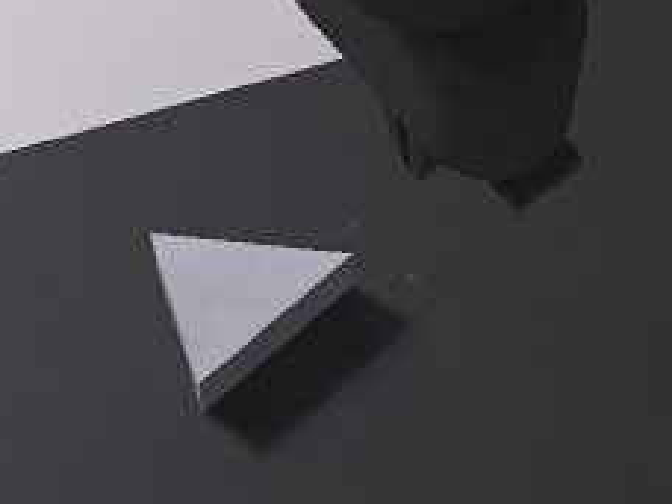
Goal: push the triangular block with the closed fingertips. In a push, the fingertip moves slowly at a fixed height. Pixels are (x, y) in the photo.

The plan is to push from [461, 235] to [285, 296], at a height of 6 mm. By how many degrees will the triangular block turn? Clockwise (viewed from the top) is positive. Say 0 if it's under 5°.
0
